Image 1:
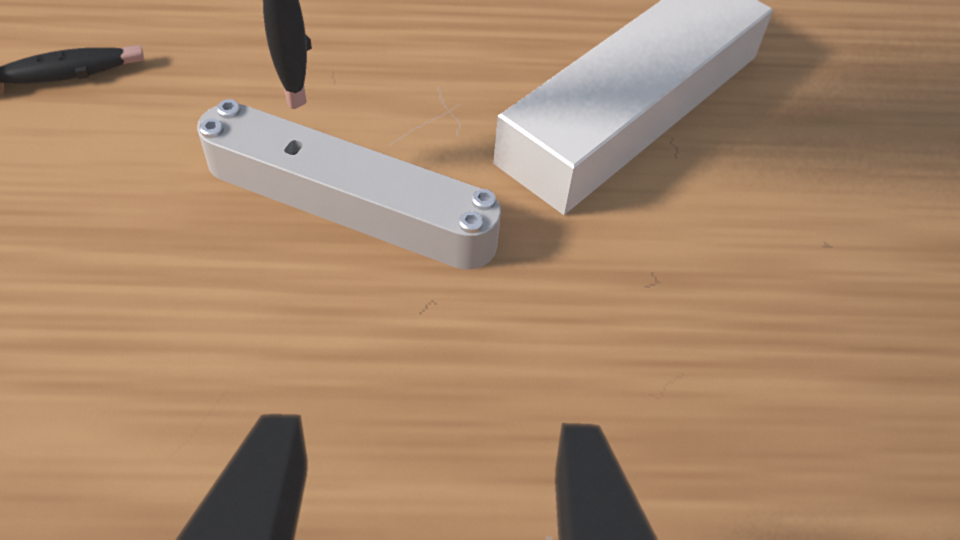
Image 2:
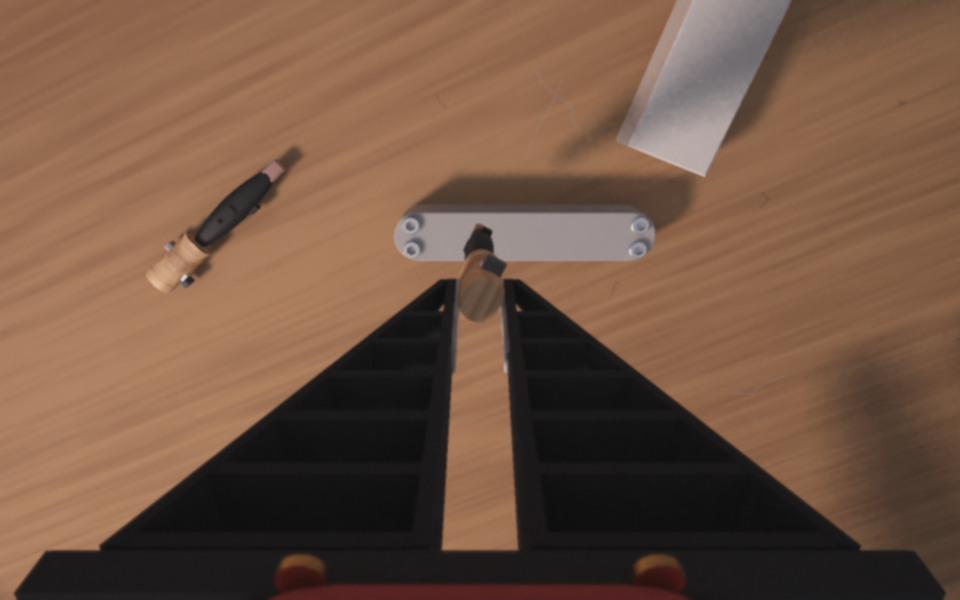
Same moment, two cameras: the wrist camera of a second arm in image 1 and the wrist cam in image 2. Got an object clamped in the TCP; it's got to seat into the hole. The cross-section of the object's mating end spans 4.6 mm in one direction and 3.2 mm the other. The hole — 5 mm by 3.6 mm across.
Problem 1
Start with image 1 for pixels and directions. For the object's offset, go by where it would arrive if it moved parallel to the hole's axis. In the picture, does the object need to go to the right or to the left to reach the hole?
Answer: It needs to go to the left.
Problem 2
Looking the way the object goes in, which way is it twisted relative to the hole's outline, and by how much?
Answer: Clockwise, 27°
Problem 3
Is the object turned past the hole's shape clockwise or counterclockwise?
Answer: clockwise
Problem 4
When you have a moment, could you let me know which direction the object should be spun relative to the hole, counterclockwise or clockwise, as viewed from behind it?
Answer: Counterclockwise
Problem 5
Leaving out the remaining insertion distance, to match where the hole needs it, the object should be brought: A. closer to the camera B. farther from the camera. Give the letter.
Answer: A
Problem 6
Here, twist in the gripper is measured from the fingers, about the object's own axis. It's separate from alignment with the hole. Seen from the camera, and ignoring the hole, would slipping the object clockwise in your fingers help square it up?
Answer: No
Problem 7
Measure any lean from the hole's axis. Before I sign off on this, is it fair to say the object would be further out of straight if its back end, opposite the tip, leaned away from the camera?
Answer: No
